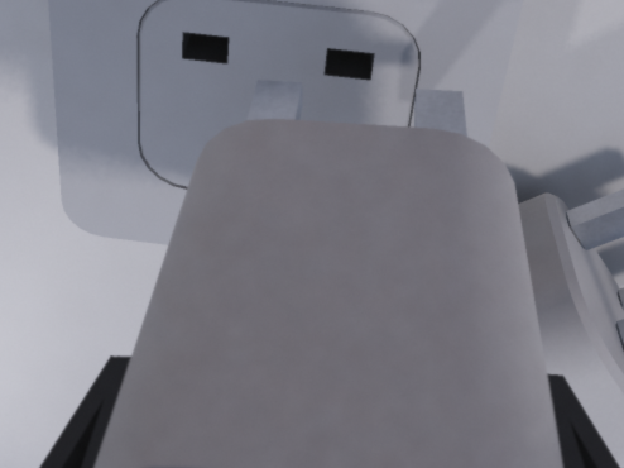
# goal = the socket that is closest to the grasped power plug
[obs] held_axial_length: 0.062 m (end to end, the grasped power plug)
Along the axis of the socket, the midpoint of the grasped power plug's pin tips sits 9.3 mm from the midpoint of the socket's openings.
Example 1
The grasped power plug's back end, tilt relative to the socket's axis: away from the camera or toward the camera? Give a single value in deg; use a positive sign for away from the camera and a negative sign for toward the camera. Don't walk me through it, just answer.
0.8
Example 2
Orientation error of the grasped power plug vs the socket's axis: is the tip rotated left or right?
Right
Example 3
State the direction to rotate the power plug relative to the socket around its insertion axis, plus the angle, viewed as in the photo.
clockwise, 5.5°
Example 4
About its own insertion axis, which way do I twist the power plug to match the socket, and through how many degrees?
Clockwise, through 5.5 degrees.
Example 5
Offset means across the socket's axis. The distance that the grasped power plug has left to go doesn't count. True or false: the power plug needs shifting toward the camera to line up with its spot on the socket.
False
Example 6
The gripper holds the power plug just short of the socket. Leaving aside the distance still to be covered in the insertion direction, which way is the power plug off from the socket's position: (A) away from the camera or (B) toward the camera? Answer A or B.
B
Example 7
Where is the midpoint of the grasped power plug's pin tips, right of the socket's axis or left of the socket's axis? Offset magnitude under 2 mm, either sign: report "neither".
Right
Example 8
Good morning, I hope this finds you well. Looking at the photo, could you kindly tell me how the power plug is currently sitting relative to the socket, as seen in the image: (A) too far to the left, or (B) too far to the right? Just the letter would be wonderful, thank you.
B
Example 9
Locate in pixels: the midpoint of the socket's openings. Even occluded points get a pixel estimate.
(272, 107)
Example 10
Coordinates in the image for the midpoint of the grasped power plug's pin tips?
(357, 148)
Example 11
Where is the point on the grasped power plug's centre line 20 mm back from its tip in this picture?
(349, 251)
